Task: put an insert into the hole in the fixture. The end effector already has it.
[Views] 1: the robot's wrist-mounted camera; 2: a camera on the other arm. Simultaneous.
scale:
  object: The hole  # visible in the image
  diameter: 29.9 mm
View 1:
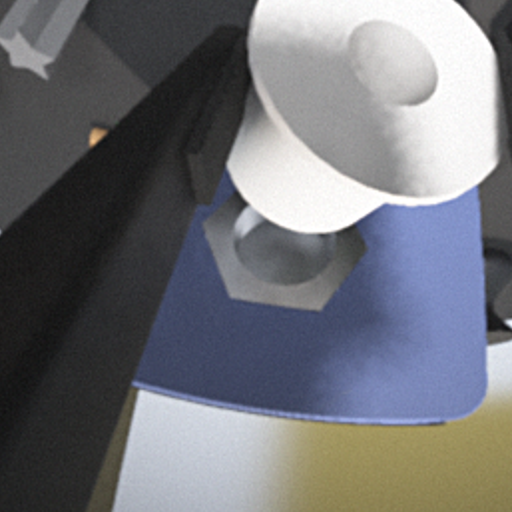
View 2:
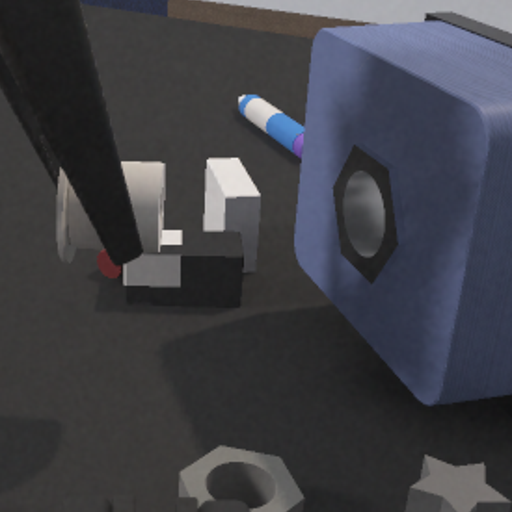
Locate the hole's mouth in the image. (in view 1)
[284, 238]
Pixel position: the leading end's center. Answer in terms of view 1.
[305, 153]
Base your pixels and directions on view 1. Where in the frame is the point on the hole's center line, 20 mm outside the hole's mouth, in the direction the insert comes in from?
[286, 214]
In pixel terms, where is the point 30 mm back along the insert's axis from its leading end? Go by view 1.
[389, 66]
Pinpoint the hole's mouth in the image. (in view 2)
[363, 214]
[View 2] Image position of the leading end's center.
[161, 208]
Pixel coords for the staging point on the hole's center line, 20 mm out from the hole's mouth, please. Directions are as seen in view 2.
[308, 219]
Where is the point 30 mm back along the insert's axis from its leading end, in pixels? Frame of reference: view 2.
[71, 203]
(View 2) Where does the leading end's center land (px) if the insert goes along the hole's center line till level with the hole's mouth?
[362, 188]
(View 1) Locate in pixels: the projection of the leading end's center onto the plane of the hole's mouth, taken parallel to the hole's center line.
[290, 266]
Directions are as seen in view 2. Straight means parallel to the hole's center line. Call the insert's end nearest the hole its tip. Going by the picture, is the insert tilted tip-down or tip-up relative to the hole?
tip-down
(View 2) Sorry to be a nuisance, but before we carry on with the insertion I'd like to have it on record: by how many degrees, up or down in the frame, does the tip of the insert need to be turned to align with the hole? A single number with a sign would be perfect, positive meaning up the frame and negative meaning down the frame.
+9°
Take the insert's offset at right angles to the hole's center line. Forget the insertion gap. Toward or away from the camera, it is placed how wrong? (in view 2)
Too much toward the camera
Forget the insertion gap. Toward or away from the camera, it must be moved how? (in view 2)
Away from the camera
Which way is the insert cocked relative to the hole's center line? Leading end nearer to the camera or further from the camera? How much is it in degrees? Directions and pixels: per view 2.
Nearer, 17°
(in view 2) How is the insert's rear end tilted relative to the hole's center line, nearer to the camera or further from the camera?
Further
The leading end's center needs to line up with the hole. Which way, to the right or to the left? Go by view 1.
Left
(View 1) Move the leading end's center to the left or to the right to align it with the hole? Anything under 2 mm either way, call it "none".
Left
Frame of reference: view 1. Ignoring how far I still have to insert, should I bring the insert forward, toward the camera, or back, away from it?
I should bring it back.
